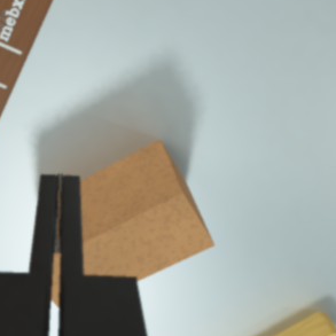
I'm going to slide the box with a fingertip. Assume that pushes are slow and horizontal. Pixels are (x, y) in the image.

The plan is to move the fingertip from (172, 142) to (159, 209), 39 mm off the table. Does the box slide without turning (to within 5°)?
No
